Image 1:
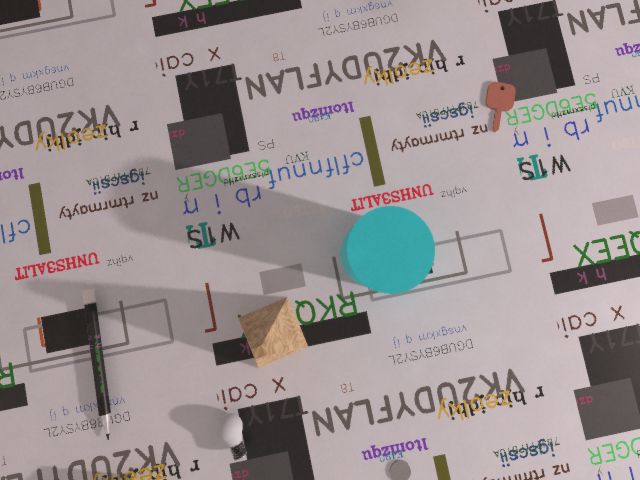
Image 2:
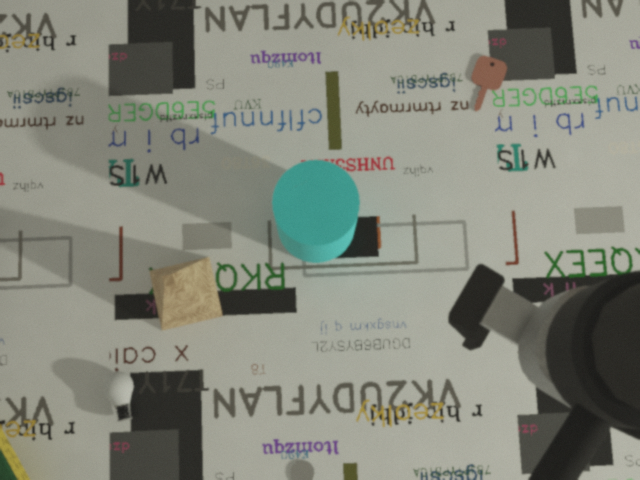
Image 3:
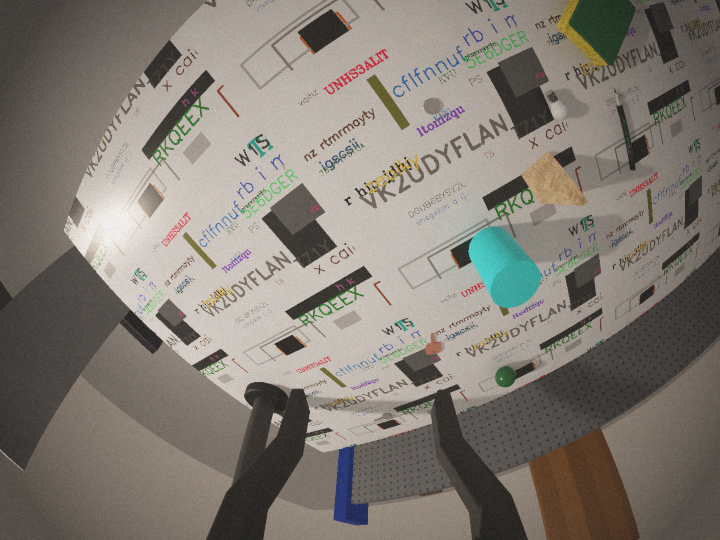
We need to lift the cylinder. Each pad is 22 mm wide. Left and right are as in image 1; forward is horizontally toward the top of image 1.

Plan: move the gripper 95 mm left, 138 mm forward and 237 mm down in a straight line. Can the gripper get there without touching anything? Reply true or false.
false
